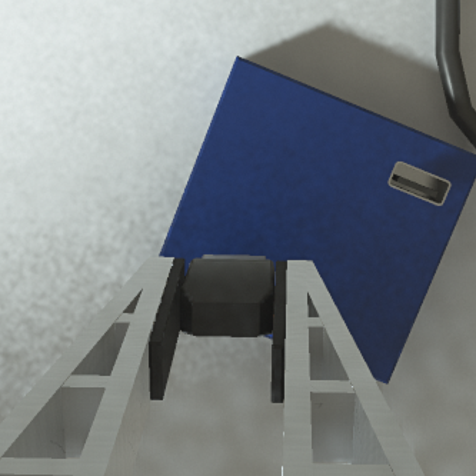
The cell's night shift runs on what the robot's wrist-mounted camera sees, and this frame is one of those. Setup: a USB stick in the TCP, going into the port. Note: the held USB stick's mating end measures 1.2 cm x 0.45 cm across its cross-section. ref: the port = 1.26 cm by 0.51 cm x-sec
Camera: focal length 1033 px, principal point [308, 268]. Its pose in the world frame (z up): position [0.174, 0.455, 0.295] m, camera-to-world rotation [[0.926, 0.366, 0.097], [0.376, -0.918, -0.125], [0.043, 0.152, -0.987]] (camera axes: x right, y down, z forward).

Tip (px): [234, 266]
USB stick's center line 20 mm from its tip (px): [230, 289]
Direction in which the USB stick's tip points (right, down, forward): [-0.04, -0.20, 0.98]
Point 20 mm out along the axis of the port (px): [434, 190]
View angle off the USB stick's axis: 12°
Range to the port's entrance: 23.4 cm

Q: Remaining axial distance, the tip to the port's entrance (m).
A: Unclear when looking along the axis: about 0.0140 to 0.0380 m. A side view would settle it.
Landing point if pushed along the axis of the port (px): [238, 243]
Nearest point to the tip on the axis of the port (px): [446, 196]

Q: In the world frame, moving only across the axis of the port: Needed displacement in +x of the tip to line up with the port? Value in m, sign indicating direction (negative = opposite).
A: 0.0327

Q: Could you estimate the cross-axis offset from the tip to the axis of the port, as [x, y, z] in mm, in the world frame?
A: [32.7, 27.6, 0.0]

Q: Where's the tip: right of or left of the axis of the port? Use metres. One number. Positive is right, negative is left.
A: -0.0407

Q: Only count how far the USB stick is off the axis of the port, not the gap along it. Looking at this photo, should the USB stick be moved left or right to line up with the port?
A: It should be moved right.

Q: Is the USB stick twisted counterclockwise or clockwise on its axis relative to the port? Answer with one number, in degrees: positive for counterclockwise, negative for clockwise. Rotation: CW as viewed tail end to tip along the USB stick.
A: 21

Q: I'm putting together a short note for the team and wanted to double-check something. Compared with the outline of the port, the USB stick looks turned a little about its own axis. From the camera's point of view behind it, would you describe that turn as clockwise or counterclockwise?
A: Counterclockwise

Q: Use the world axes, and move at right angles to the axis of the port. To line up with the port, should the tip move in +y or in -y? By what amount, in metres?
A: 0.0276 m +y

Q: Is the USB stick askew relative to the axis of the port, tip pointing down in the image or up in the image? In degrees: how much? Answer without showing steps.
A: 3° up

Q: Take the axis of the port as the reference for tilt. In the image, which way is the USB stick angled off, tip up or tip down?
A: Tip up

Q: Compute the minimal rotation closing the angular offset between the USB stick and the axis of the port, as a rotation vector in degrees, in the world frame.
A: [-3, -1, 0]

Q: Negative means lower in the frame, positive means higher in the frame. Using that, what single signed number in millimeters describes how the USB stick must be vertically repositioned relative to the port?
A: +13.3 mm

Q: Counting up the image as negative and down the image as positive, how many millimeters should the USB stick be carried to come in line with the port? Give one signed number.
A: -13.3 mm

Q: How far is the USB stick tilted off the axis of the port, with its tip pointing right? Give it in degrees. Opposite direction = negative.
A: 0
